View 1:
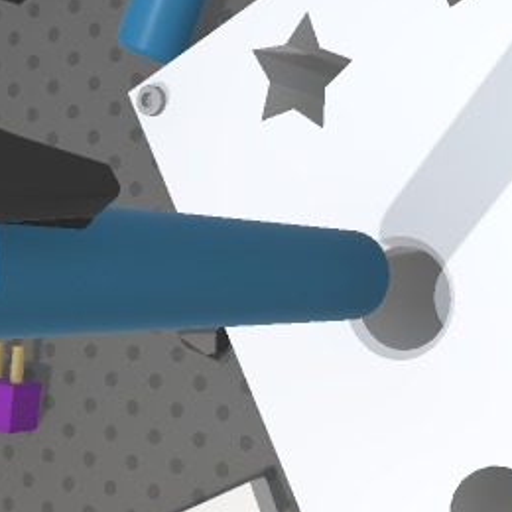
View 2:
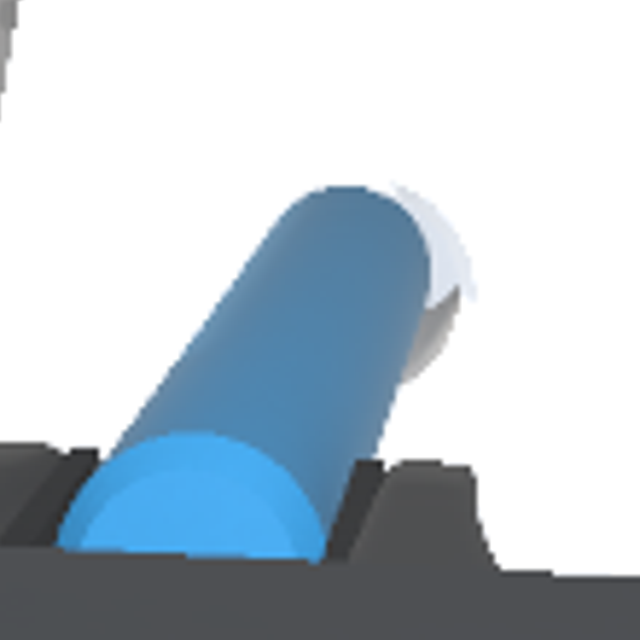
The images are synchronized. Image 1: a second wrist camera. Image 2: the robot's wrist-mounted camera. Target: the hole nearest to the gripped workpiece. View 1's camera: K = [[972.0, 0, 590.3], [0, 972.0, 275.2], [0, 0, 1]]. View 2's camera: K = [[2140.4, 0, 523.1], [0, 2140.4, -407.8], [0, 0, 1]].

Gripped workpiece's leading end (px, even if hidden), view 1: [354, 275]
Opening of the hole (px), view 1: [398, 298]
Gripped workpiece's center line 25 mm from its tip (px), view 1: [272, 273]
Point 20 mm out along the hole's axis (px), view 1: [342, 299]
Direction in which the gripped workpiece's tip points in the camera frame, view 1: [0.32, 0.01, 0.95]
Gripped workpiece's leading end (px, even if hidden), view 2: [347, 268]
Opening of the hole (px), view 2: [357, 297]
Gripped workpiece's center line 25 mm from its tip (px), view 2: [315, 332]
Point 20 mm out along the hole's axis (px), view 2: [334, 347]
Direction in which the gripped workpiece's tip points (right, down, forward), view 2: [0.03, 0.09, 1.00]
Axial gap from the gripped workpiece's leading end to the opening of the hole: 11.2 mm
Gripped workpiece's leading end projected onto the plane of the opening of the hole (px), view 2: [359, 244]
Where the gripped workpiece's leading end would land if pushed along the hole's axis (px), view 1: [385, 276]

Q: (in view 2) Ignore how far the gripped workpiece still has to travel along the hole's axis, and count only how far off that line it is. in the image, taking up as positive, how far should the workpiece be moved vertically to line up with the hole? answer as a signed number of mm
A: -5.4 mm

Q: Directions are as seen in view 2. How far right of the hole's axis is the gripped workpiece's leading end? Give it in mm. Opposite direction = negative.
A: 0.2

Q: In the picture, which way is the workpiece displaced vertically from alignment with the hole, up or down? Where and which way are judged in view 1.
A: Up
